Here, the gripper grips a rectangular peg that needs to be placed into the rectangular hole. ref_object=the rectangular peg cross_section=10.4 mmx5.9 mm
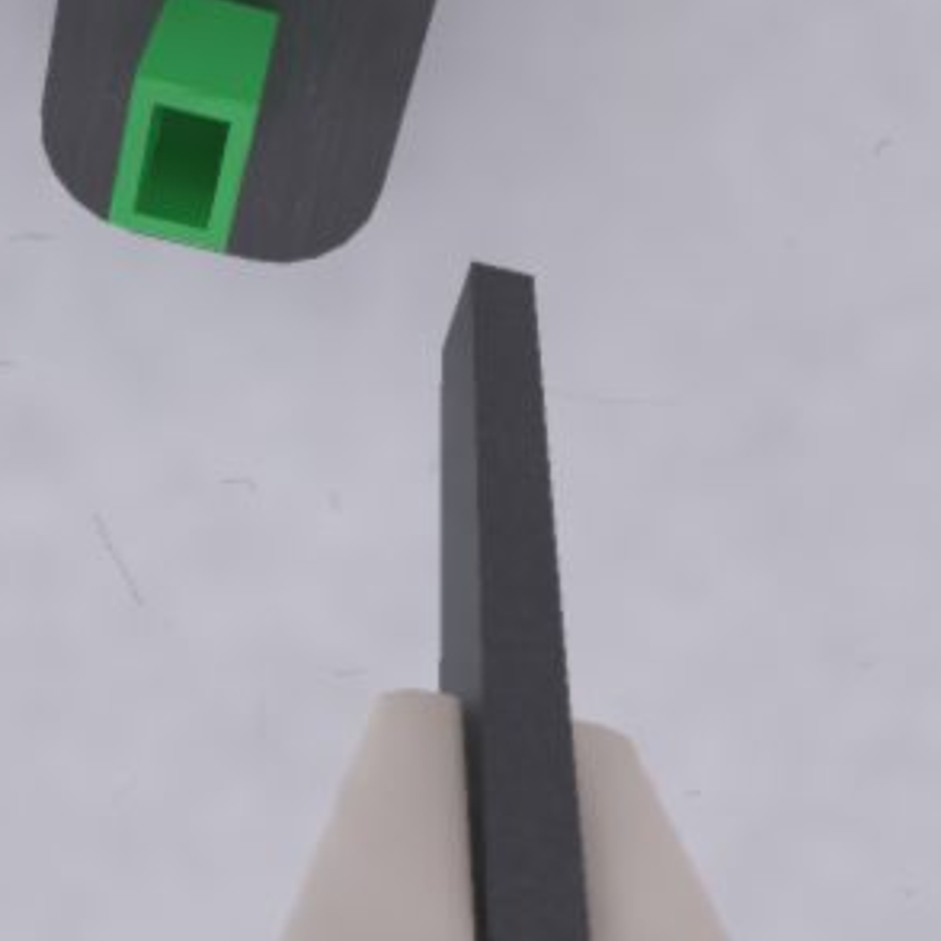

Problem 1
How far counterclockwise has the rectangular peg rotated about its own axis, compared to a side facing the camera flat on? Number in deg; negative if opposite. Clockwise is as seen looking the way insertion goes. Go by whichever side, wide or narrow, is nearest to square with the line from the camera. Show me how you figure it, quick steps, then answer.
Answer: Across its tip, its midline runs from (460, 305) to (512, 317)
Square to the camera, that would run from (459, 312) to (513, 310)
So it's rolled about 18° clockwise
Answer: -18

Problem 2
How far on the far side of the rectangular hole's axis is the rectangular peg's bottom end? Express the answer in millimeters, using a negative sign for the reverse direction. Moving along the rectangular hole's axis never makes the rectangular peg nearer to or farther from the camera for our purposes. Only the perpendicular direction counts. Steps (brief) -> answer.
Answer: Tip at (486, 311), rectangular hole at (181, 168)
Gap along the axis ≈ 11.6 mm
Pushed straight in, it lands at (482, 252)
Its miss has a component of 49.0 px to the far side
Scale that way ≈ 9.22 px/mm
Offset = 49.0 / 9.22 = 5.3 mm
Answer: 5.3

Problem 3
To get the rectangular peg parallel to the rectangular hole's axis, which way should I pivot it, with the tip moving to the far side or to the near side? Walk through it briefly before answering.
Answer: Tip at (486, 311)
50 mm back along its center line: (501, 713)
If it were straight, that would be at (510, 690)
The difference has a component of 24.3 px to the far side
At about 11.17 px/mm, that's 24.3 / 11.17 = 2.2 mm
Its rear end leans asin(2.2 / 50) = 3° that way, so its tip points to the near side
Answer: far side

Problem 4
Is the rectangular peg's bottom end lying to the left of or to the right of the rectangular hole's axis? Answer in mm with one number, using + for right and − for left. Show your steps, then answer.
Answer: Tip at (486, 311), rectangular hole at (181, 168)
Gap along the axis ≈ 11.6 mm
Pushed straight in, it lands at (482, 252)
Its miss has a component of 308.9 px right
Scale that way ≈ 10.33 px/mm
Offset = 308.9 / 10.33 = 29.9 mm
Answer: 29.9
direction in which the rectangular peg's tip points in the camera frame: [-0.01, -0.57, 0.82]
